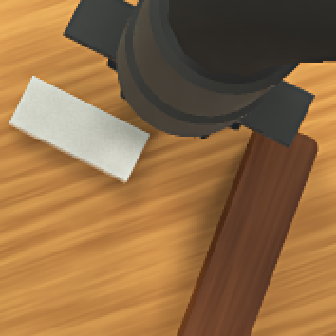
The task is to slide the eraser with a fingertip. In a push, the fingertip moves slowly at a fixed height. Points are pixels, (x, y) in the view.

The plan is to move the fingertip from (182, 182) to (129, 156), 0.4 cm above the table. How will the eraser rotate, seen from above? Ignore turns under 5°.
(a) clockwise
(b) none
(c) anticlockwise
b
